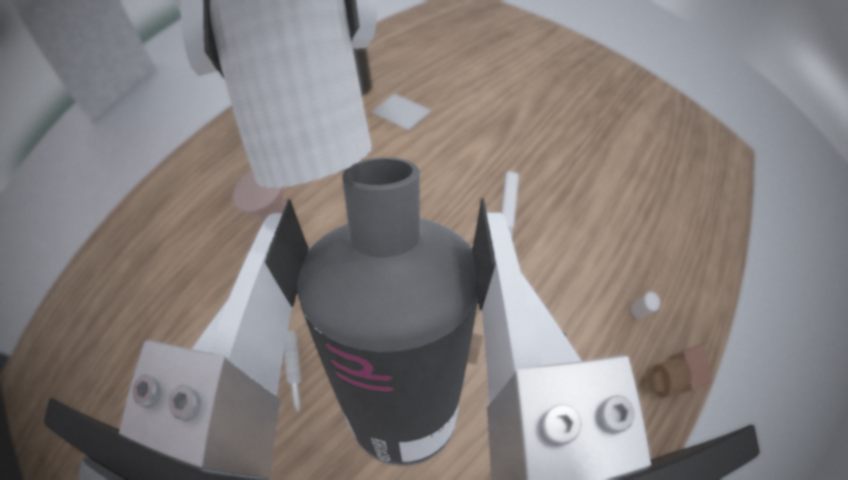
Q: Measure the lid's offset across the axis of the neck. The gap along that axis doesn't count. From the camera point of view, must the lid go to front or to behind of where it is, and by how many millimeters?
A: To behind, 1.9 mm
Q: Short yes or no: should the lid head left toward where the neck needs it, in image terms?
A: No
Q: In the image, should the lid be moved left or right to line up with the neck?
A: Right
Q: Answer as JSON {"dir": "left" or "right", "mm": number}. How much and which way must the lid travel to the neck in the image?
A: {"dir": "right", "mm": 12.0}
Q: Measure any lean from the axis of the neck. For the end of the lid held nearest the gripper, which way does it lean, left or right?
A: left
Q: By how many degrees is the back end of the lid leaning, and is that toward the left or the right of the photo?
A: 7°, toward the left.
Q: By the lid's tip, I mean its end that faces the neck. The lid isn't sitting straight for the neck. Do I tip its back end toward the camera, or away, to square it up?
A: Toward
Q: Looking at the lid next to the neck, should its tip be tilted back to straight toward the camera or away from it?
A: Its tip should be tilted back away from the camera.
